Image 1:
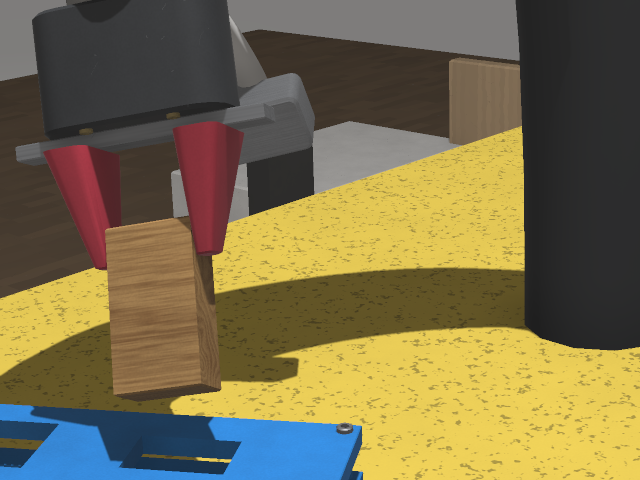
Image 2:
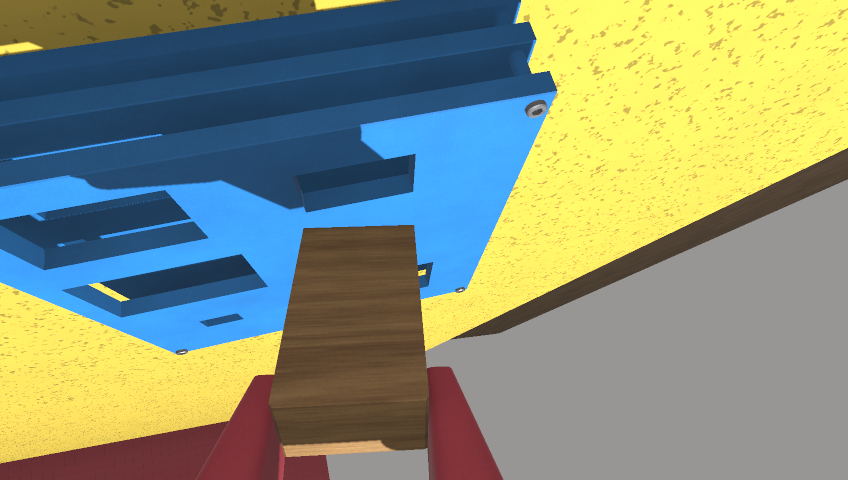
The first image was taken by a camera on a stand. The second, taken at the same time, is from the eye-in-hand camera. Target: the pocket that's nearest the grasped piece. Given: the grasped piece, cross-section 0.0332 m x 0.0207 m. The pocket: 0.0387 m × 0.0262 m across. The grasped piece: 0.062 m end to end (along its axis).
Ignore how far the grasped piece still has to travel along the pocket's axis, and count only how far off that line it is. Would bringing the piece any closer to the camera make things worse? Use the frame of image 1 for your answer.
No
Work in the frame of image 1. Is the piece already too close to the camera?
No
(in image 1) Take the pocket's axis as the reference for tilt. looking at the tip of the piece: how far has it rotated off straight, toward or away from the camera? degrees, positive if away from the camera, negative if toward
-32°
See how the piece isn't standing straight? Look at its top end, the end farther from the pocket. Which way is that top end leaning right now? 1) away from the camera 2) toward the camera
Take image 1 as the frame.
1
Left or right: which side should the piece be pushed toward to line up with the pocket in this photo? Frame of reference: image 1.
right
